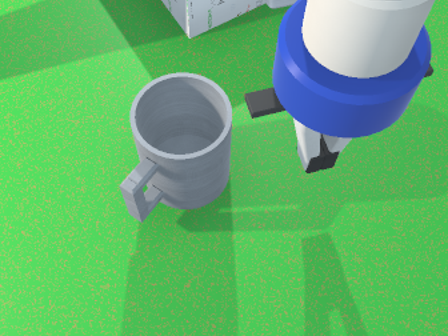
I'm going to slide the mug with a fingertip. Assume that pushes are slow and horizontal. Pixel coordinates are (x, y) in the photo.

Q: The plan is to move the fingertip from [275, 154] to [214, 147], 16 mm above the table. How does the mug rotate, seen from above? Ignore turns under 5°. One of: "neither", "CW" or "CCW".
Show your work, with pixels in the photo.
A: In the photo, it goes mostly left.
The center of mass is at [179, 154]. Projected to the push's height, it's at [181, 166].
The push's line passes above the center of mass.
Pushing left, above the center of mass, turns it counterclockwise.
Answer: CCW
